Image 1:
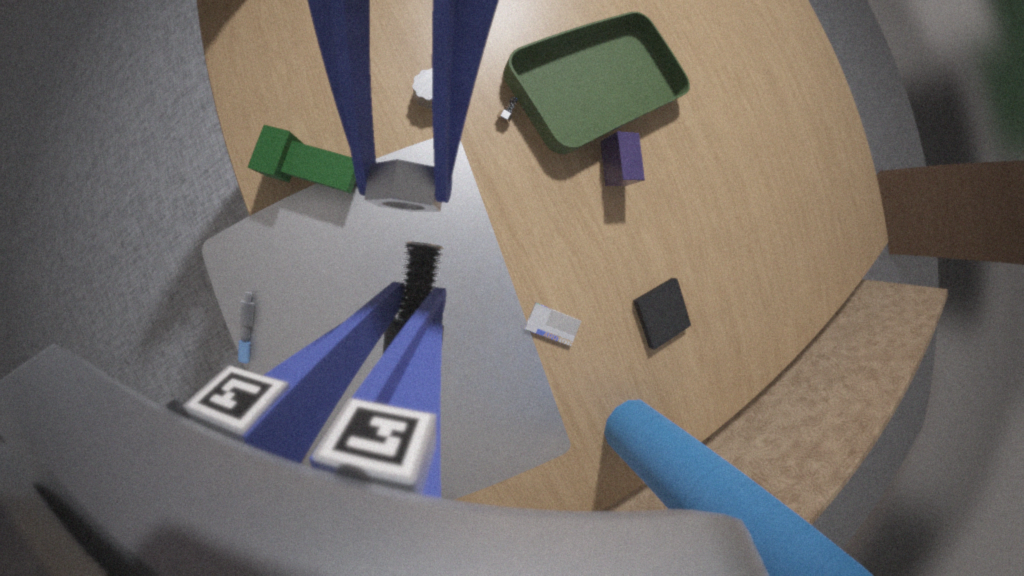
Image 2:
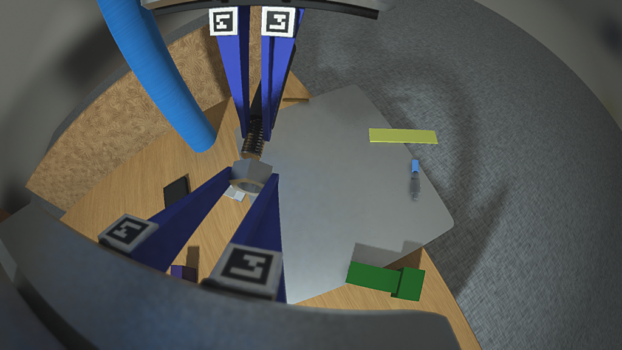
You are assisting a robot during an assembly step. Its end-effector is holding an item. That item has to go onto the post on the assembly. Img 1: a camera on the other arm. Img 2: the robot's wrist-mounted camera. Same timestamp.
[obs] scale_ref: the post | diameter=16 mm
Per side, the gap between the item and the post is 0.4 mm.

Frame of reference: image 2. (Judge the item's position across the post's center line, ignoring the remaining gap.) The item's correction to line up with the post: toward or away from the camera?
Away
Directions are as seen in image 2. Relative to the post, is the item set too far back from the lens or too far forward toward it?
Too far forward toward the lens, 11.4 mm.
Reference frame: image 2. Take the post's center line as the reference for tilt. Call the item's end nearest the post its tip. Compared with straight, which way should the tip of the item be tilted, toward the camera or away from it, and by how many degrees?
Toward the camera, 3°
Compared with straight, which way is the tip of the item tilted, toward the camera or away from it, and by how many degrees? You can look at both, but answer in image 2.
Away from the camera, 3°
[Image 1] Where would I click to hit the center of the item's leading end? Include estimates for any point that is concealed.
[403, 205]
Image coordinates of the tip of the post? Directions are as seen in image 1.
[424, 244]
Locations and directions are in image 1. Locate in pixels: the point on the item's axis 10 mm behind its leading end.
[407, 179]
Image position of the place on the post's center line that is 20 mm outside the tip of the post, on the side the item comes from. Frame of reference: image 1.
[432, 194]
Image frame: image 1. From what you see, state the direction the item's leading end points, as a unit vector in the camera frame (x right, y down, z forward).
[-0.12, 0.99, 0.04]
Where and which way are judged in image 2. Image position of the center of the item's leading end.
[254, 168]
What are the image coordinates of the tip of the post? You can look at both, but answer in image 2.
[250, 157]
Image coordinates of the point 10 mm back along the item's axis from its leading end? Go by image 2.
[251, 182]
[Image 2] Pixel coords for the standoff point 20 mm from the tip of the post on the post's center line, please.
[243, 183]
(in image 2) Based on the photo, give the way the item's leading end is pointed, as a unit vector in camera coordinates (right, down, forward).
[0.11, -0.89, 0.44]
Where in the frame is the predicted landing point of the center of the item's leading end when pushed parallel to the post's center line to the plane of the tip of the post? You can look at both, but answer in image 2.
[258, 152]
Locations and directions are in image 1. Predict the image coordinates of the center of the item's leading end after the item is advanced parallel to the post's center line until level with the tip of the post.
[398, 239]
